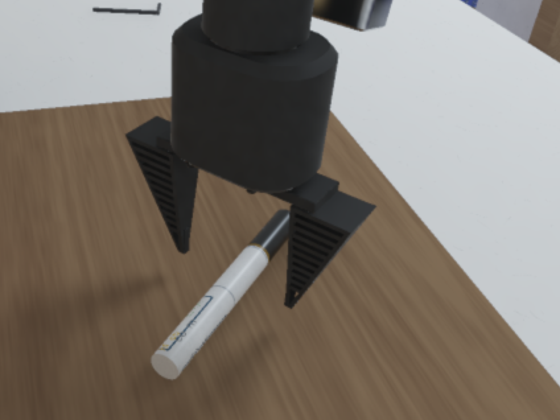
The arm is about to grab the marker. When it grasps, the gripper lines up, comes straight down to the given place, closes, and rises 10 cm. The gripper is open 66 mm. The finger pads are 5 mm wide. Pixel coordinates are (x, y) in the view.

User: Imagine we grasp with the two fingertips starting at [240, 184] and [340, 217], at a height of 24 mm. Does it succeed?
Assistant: No
